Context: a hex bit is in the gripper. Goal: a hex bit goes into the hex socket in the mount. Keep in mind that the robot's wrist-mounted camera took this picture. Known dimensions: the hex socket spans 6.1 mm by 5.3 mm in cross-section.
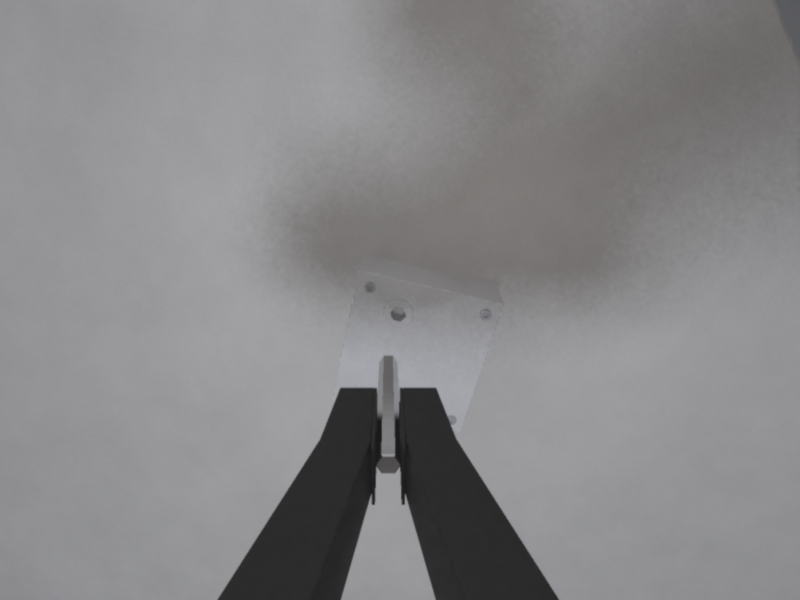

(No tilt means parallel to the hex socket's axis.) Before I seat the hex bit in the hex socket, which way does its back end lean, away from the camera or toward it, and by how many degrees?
Toward the camera, by 3 degrees.
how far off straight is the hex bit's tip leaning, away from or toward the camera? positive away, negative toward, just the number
+3°
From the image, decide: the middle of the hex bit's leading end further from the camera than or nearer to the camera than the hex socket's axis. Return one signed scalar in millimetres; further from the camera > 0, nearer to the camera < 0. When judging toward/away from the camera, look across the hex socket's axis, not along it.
0
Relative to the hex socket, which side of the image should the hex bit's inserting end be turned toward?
Right
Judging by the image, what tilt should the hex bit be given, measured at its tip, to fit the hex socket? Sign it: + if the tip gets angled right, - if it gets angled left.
5°
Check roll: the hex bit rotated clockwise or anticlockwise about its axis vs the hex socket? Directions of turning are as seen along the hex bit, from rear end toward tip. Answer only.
Anticlockwise
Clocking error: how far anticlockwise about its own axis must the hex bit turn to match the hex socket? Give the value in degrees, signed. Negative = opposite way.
-12
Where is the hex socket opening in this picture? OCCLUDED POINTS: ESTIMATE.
(398, 314)
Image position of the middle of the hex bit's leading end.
(388, 362)
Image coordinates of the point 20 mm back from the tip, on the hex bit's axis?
(388, 397)
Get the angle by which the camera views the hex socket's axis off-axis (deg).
24
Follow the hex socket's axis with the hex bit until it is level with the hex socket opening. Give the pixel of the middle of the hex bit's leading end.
(396, 313)
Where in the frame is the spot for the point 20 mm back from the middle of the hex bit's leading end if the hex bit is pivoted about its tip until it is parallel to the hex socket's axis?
(381, 400)
